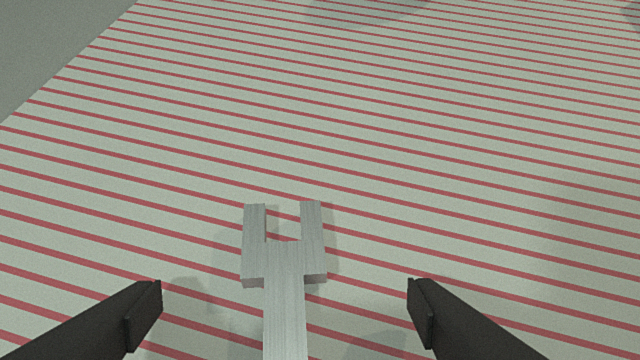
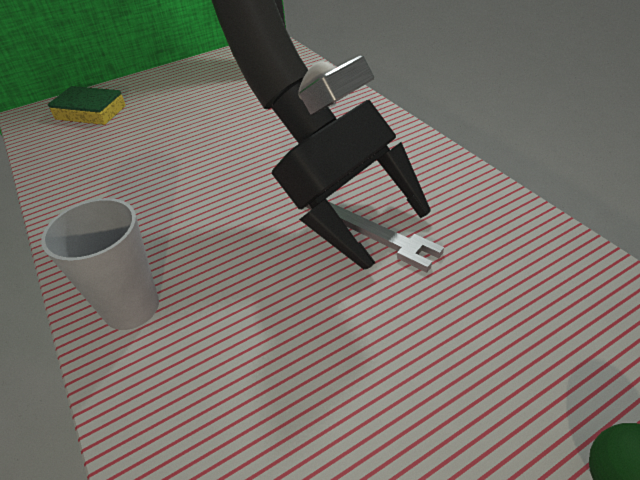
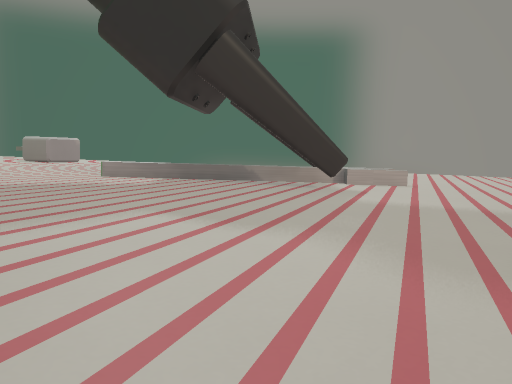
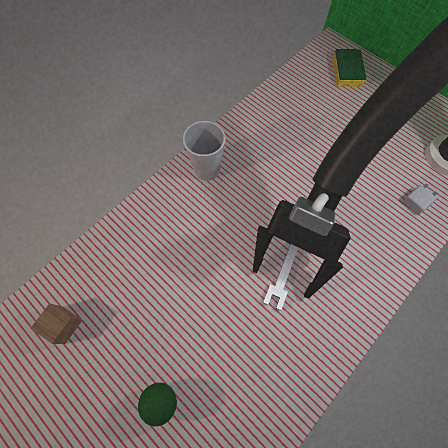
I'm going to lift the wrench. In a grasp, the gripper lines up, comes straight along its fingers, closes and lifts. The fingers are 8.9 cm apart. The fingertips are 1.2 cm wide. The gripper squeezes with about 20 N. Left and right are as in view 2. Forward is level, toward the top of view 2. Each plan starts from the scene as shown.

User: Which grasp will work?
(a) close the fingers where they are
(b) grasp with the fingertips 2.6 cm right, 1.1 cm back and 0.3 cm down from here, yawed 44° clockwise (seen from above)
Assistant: (a)

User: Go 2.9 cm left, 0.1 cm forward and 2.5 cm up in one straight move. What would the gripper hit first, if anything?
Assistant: Nothing

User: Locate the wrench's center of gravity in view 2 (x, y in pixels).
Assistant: (368, 228)
